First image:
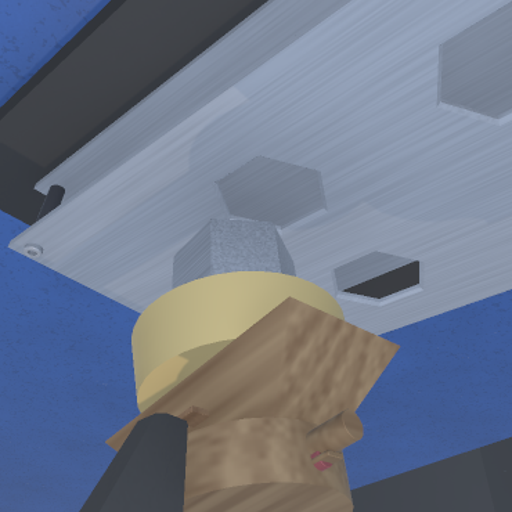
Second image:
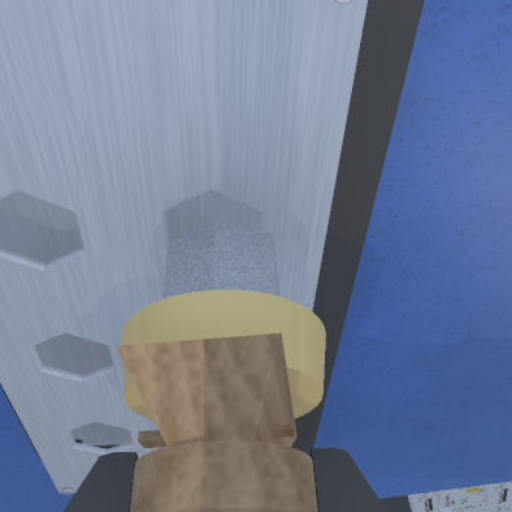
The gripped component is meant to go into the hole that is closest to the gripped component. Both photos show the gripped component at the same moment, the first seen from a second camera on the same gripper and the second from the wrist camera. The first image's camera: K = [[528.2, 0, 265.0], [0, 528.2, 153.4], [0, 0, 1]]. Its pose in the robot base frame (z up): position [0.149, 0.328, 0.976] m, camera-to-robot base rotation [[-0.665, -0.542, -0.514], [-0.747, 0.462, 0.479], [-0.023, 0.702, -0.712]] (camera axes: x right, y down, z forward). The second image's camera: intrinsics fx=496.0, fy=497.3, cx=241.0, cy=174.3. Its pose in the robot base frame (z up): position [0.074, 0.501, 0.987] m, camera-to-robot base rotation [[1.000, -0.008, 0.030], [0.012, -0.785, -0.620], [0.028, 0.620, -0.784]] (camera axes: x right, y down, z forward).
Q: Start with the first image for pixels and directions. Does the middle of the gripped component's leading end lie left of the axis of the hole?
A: Yes
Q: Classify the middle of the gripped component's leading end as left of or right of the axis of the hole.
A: Left
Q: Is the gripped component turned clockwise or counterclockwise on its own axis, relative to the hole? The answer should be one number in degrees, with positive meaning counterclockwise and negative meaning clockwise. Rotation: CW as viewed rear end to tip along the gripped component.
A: 9
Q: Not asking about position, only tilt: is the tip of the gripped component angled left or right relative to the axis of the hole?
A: Left
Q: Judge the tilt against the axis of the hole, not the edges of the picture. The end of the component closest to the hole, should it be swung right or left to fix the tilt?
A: It should be swung right.
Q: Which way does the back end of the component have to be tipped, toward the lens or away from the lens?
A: Away from the lens
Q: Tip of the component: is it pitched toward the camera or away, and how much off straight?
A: Away, 6°
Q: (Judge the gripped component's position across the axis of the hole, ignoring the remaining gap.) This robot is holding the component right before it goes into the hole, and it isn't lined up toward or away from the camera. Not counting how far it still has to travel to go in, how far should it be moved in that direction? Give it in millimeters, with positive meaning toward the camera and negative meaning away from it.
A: +3 mm
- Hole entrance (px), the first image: (271, 198)
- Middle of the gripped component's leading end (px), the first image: (234, 255)
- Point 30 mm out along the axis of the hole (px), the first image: (269, 300)
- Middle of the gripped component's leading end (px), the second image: (224, 253)
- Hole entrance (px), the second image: (212, 232)
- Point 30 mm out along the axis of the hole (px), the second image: (209, 320)
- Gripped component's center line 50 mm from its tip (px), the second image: (224, 479)
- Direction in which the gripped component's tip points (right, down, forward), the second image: [-0.02, -0.73, 0.68]
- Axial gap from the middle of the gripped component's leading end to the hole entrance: 16 mm
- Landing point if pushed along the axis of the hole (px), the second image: (224, 210)
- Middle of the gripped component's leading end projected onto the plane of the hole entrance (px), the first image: (238, 205)
